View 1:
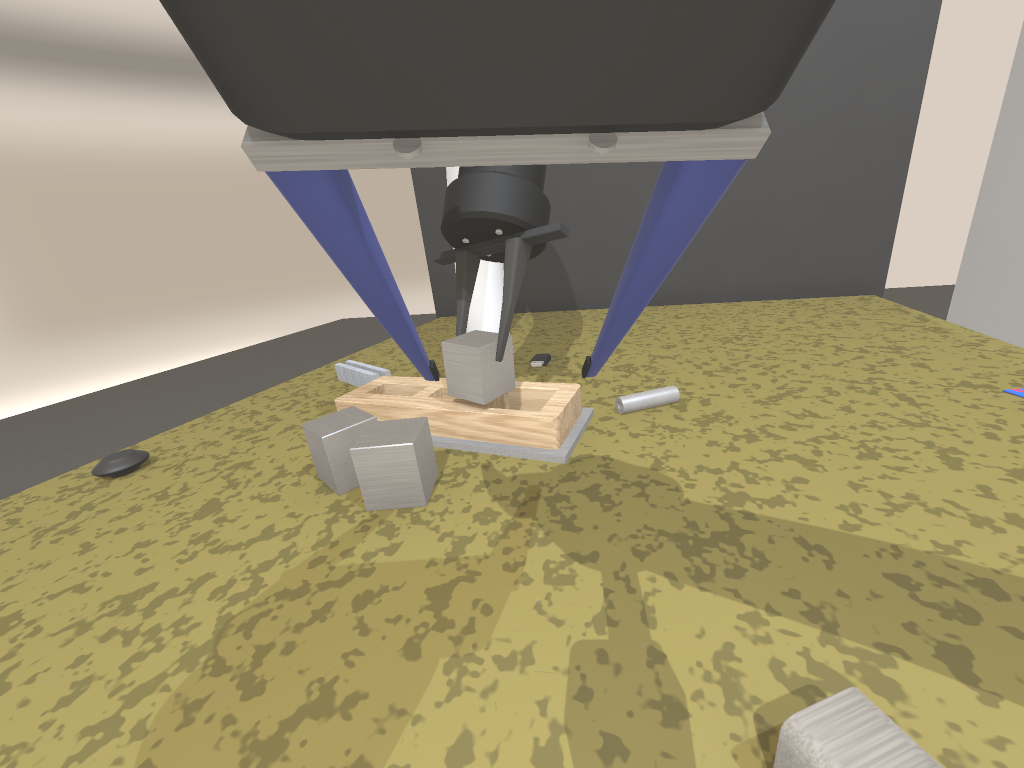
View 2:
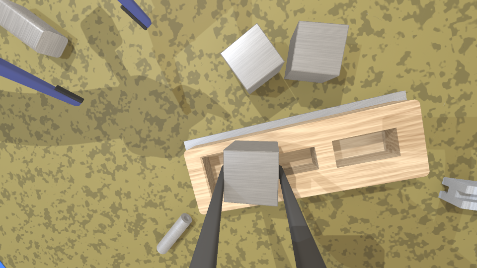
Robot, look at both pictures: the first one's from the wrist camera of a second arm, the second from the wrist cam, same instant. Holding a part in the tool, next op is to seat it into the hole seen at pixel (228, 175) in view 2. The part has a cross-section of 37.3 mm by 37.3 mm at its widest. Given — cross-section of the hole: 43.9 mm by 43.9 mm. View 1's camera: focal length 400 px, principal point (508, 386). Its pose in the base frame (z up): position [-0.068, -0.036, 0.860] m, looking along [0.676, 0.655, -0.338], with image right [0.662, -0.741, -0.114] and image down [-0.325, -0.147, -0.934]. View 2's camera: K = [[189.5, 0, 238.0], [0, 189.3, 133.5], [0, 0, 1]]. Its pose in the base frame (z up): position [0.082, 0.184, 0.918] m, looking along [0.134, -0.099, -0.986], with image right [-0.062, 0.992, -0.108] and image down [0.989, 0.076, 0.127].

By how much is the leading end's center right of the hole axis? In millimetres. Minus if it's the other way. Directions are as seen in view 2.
+20
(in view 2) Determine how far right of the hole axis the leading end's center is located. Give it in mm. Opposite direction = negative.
+20
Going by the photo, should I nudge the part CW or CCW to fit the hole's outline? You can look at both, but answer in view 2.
Nudge it 13° CCW.
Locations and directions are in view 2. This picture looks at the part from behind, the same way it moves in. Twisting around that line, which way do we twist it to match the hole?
Counterclockwise.
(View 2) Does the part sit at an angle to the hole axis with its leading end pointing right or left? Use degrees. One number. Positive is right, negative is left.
+4
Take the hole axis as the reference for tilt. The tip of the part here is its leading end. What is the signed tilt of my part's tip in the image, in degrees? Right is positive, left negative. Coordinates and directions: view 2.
4°
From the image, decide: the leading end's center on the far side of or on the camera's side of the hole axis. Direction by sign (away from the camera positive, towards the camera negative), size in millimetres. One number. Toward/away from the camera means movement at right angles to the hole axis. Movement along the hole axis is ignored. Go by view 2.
-23
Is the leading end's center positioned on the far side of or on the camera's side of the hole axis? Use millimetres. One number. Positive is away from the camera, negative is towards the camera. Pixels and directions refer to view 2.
-23
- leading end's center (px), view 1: (482, 391)
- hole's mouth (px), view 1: (521, 397)
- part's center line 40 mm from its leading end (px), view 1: (477, 342)
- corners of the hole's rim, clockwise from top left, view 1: (483, 406), (507, 386), (557, 388), (538, 410)
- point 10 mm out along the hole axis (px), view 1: (520, 385)
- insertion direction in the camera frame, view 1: [0.11, 0.93, 0.34]
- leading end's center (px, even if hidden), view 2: (255, 161)
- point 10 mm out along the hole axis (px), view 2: (227, 179)
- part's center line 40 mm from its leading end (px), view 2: (250, 176)
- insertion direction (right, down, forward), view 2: [0.11, -0.13, 0.99]
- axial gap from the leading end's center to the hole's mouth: 7 mm
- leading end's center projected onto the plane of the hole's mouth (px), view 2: (255, 159)
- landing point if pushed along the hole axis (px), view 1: (483, 400)
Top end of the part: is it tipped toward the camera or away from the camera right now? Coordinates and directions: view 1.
toward
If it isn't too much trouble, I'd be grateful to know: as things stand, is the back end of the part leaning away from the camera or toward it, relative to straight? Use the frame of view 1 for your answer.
Toward
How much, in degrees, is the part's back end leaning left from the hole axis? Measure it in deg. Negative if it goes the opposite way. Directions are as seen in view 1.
-3
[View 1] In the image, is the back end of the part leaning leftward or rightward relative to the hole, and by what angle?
Rightward, 3°
